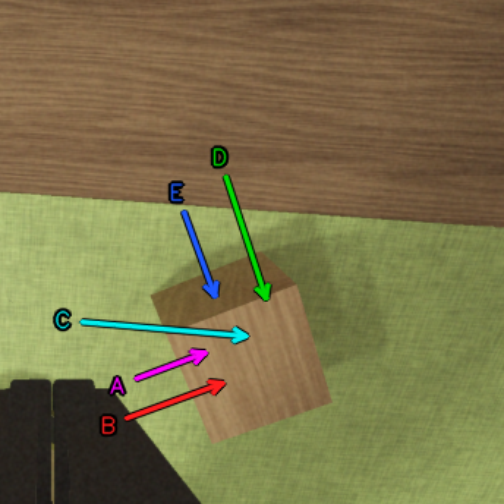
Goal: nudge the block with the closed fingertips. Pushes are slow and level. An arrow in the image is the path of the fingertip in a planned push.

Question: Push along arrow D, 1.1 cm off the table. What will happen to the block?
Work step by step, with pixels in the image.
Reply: The push goes from [226, 176] to [266, 298].
In the image, it goes mostly down.
The center of mass is at [236, 346]. Projected to the push's height, it's at [230, 336].
The push's line passes right of the center of mass.
Pushing down, right of the center of mass, turns it clockwise.
Answer: It slides, and turns clockwise by about 25° (seen from above).
